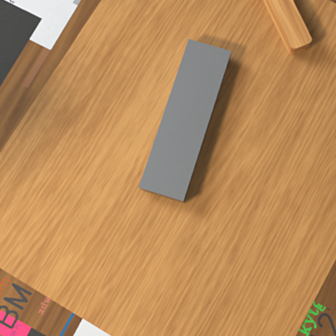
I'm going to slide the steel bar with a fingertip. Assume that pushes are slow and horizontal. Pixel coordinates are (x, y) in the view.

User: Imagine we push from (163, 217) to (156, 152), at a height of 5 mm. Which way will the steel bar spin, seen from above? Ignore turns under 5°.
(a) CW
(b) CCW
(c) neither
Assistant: a
